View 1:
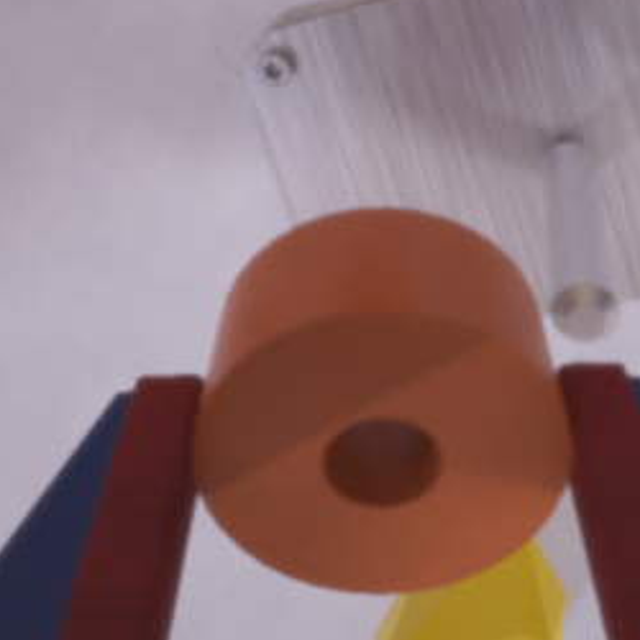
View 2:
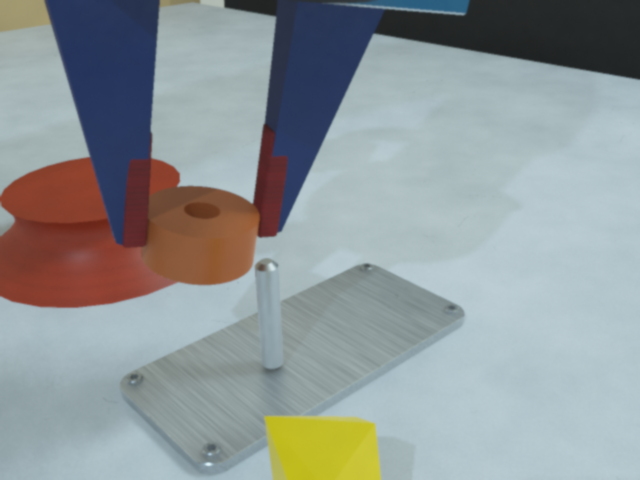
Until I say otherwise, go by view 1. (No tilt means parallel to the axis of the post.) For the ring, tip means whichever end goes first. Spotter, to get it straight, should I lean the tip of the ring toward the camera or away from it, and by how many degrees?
Away from the camera, 5.1°
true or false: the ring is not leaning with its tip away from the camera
true
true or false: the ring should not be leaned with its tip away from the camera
false
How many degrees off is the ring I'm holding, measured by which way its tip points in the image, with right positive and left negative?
-9.3°
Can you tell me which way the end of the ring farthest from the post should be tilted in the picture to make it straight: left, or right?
Left
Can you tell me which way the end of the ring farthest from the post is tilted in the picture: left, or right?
Right
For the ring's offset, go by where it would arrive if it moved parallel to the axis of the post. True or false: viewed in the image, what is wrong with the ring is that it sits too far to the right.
False
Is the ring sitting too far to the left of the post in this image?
Yes
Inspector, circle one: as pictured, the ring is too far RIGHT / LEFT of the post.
Left
